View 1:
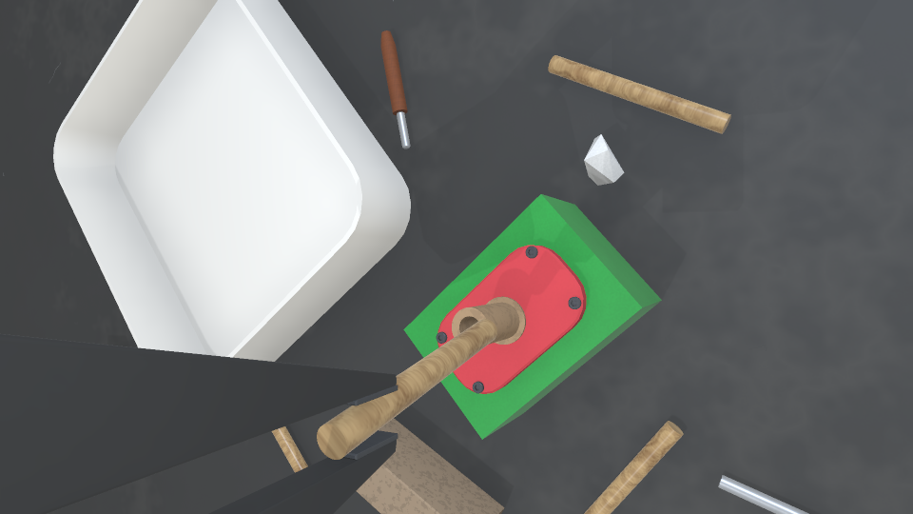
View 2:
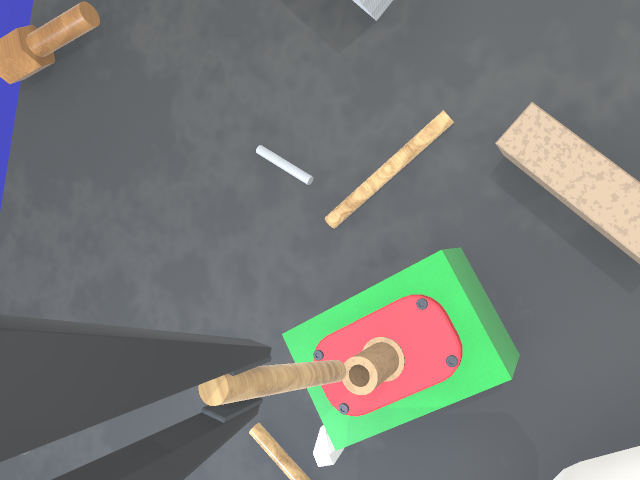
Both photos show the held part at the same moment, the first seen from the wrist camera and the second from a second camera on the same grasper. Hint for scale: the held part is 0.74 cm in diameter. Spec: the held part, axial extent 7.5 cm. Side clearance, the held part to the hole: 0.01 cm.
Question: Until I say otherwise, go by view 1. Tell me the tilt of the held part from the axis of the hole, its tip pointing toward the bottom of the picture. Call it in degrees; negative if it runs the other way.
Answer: -11

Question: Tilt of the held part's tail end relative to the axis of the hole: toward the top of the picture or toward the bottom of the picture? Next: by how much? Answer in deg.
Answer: 11° down

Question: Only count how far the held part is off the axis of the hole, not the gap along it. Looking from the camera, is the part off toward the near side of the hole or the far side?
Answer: Near side

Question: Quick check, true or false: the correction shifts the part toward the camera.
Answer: False

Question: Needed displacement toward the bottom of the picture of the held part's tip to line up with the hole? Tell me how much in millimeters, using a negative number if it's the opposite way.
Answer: -1.9

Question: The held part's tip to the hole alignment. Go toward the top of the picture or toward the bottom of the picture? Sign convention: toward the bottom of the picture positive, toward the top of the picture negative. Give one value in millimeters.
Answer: -1.9
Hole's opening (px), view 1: x=469, y=328
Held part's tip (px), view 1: x=486, y=330
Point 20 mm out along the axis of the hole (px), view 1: x=439, y=335
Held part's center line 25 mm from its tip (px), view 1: x=449, y=357
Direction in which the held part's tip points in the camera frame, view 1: [0.45, -0.19, 0.87]
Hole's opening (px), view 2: x=359, y=375
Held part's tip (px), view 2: x=335, y=370
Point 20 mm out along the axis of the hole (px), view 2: x=336, y=391
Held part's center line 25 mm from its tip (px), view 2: x=306, y=374
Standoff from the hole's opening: 3.4 mm
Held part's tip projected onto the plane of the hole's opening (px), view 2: x=339, y=368
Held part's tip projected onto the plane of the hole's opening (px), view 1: x=490, y=329

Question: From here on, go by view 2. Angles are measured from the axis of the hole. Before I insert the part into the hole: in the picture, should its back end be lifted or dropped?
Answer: Dropped

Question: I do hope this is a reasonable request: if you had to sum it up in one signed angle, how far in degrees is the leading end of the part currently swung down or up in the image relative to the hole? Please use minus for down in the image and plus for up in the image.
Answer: -11°
